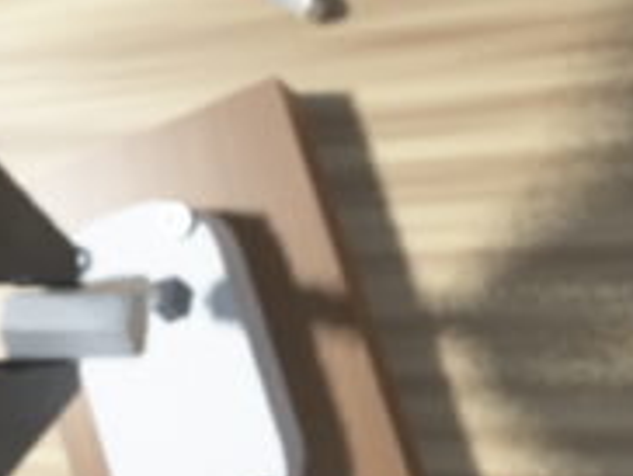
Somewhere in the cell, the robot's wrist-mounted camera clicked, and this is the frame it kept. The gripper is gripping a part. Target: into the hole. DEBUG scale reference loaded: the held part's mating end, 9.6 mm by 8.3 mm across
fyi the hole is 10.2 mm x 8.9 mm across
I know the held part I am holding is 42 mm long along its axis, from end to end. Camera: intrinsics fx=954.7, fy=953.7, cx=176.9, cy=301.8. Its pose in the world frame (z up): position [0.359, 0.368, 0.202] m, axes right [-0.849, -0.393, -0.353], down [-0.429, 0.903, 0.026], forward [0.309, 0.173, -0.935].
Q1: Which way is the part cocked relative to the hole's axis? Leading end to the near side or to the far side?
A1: Far side
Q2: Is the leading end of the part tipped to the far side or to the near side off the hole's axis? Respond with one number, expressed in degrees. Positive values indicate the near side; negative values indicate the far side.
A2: -4
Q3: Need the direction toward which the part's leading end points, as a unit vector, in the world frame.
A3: [0.11, -0.04, -0.99]
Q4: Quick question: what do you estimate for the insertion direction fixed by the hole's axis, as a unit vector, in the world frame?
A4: [0.00, 0.00, -1.00]
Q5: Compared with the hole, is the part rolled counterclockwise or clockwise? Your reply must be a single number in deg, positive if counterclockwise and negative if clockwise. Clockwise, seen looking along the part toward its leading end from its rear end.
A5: -19
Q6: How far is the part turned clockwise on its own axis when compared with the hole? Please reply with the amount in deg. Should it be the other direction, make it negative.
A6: 19
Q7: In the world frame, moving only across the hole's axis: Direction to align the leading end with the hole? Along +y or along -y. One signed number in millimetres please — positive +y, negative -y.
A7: 0.7
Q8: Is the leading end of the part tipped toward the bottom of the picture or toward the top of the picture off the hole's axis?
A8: Up
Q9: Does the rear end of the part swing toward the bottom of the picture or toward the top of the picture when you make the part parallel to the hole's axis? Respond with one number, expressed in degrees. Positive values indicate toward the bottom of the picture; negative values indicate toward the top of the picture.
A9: -5
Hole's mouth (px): (171, 299)
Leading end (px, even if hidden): (135, 296)
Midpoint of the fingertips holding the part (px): (69, 320)
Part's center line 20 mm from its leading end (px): (93, 309)
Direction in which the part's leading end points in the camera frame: [0.27, -0.11, 0.96]
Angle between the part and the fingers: 12°
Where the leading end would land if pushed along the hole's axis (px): (169, 294)
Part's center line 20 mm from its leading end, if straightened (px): (83, 298)
